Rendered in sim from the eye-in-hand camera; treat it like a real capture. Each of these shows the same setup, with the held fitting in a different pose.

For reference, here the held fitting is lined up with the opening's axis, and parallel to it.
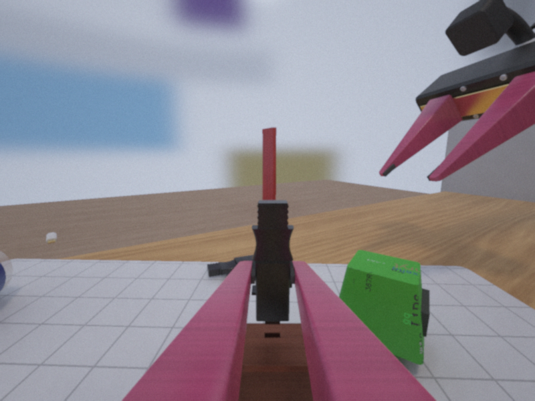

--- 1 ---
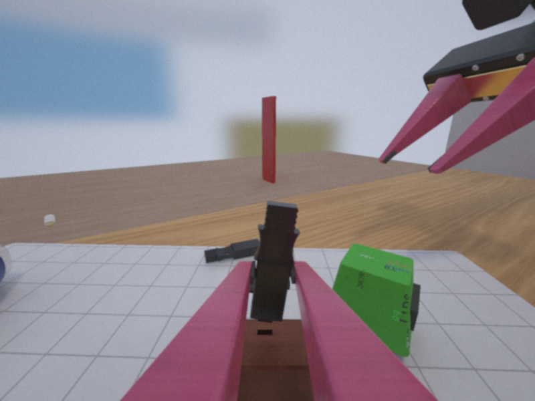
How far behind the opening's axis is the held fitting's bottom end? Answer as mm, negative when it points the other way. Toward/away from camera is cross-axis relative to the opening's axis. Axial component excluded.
-1.3
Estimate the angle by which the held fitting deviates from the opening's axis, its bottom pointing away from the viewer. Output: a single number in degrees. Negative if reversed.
-3
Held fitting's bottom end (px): [264, 320]
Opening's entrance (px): [264, 332]

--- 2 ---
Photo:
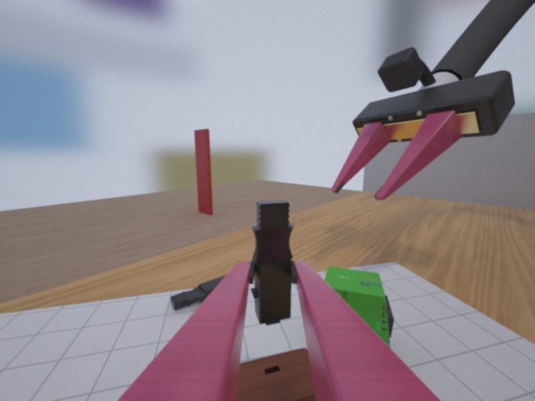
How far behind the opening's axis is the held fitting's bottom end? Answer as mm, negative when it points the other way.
0.0
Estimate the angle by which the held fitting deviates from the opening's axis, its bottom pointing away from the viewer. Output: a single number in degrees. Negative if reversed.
0
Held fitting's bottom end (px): [272, 322]
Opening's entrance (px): [272, 369]

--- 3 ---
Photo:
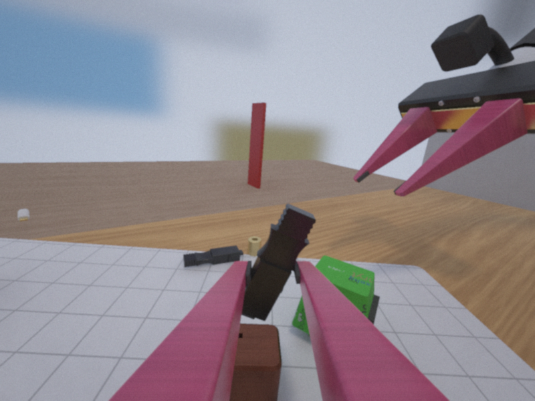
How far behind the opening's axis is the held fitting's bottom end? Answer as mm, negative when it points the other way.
-8.5
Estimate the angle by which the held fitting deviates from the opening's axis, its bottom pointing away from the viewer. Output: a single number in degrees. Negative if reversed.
1
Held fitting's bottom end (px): [247, 315]
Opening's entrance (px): [235, 335]

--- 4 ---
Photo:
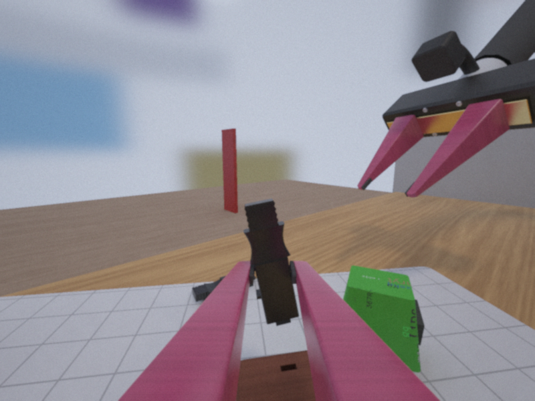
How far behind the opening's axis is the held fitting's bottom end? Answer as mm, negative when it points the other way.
2.7
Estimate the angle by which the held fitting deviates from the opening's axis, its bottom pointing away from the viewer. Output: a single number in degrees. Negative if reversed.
-1
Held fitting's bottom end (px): [283, 322]
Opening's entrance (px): [288, 367]

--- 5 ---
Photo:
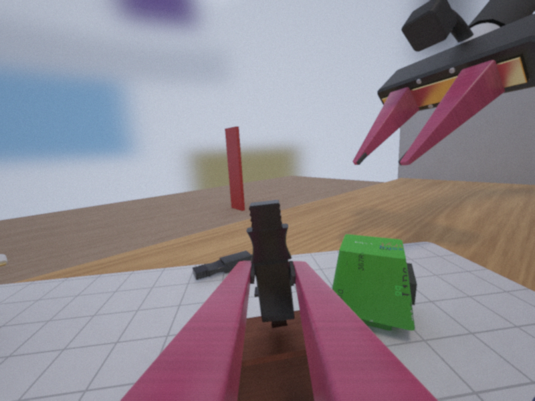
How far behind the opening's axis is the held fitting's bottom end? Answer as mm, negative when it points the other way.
-1.6
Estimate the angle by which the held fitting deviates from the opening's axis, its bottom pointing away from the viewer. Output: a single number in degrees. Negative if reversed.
1
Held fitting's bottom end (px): [279, 321]
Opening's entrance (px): [279, 324]

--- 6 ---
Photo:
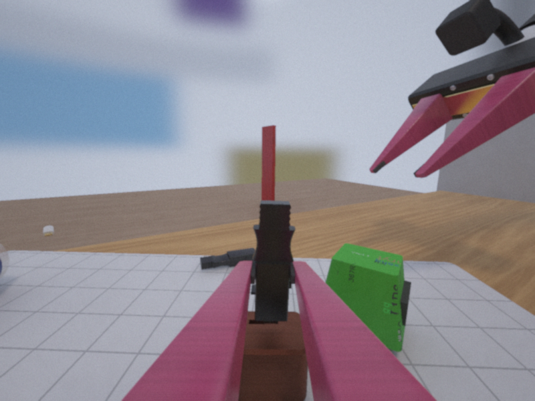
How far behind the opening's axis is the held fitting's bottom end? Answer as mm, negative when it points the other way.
-5.7
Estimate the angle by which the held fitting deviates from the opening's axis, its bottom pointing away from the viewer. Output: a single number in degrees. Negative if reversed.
1
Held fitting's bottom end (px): [270, 322]
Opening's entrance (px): [256, 321]

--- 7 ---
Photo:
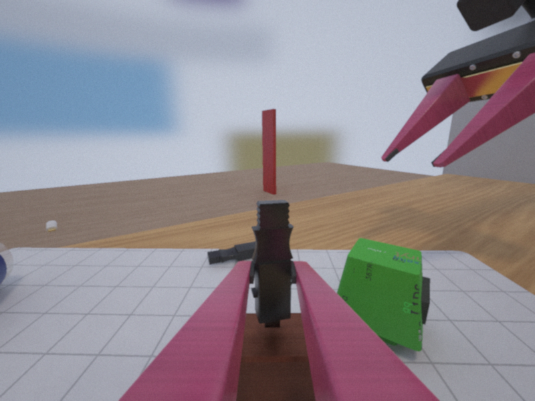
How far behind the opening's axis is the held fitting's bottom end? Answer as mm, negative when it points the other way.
-1.4
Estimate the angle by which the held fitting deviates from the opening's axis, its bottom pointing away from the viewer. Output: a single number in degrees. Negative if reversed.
-4
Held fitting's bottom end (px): [272, 322]
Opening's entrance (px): [272, 325]
